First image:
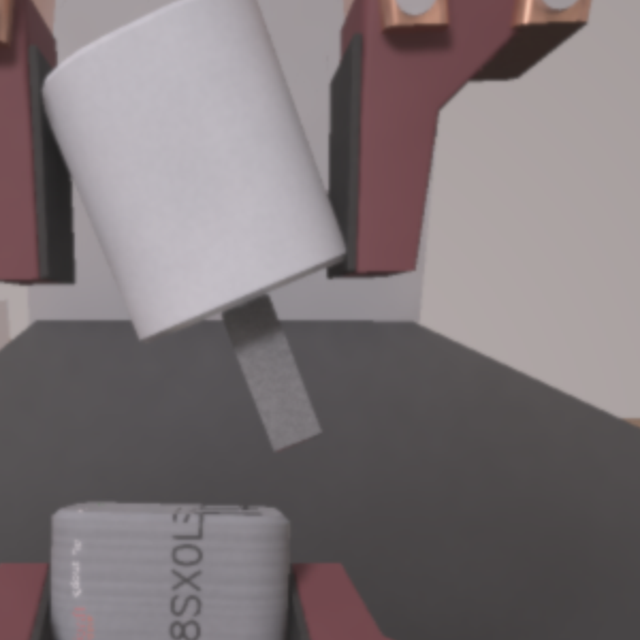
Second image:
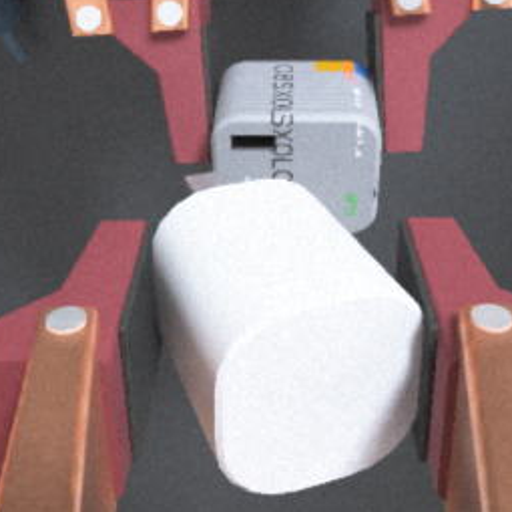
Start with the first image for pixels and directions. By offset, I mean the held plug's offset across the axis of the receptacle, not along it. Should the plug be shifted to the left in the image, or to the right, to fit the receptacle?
It should be shifted to the left.

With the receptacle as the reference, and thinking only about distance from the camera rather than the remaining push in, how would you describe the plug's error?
Further from the camera than the target

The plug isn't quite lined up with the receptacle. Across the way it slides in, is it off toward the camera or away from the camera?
away

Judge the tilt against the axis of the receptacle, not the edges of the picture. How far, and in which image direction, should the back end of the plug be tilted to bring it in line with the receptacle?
23° to the right

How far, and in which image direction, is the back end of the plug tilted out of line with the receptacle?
23° to the left

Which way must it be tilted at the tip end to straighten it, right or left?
left

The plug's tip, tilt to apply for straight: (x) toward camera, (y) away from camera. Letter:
x

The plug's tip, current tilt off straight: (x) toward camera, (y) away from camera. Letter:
y

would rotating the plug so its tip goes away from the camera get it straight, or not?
no
